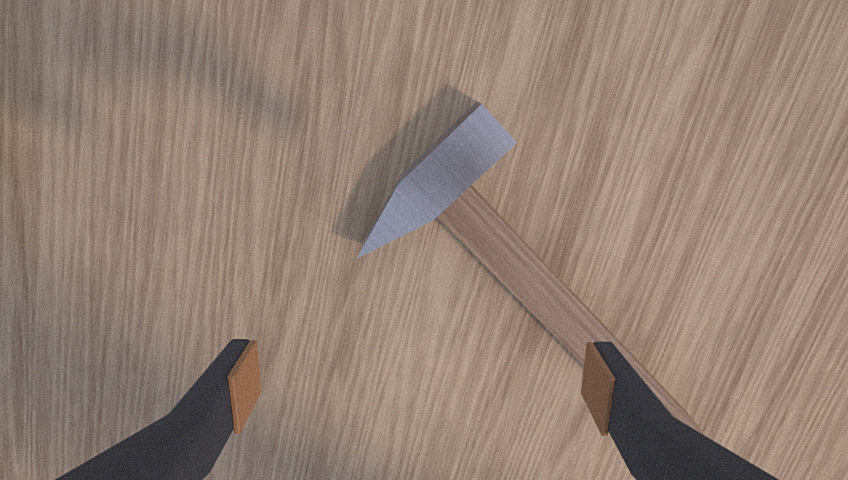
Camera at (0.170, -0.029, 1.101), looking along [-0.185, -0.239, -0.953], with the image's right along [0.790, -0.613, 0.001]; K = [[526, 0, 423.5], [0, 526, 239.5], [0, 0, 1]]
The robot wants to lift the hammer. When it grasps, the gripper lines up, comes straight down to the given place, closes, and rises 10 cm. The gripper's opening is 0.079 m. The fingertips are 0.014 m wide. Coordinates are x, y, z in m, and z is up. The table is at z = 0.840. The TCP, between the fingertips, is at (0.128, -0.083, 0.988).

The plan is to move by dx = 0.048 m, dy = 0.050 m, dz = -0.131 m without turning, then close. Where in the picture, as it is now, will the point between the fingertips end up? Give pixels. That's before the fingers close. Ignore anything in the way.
(439, 72)

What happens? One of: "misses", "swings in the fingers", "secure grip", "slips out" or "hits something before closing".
misses
